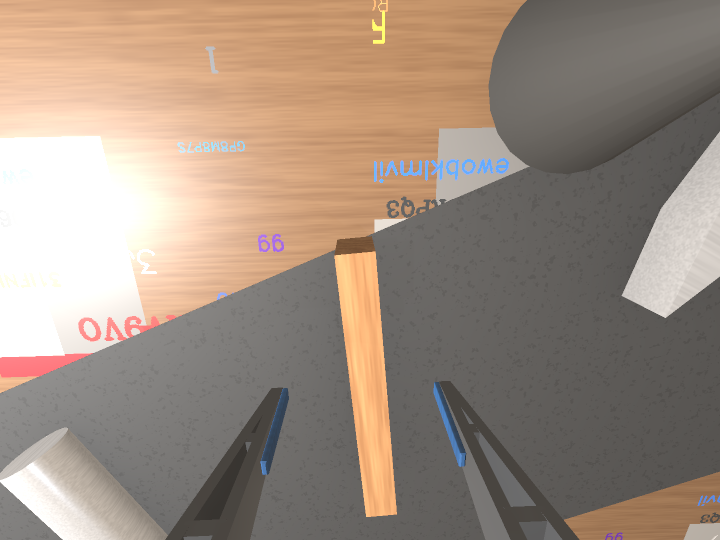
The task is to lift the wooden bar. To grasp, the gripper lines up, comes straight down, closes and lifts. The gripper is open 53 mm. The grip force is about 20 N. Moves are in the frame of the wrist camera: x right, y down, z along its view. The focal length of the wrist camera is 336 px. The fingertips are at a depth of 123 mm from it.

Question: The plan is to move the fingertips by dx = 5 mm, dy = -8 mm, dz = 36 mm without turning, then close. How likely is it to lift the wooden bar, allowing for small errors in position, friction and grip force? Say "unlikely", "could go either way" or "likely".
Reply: likely

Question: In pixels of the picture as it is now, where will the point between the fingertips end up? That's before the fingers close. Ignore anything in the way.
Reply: (372, 345)

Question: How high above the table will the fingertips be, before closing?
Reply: 14 mm

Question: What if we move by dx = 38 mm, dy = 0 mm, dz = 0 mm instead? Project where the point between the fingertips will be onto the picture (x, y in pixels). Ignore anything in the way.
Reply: (465, 390)

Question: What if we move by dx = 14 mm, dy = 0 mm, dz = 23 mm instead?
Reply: (393, 370)

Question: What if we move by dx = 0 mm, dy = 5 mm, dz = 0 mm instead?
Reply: (361, 404)

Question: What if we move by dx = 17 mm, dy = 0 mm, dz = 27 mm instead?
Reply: (399, 368)
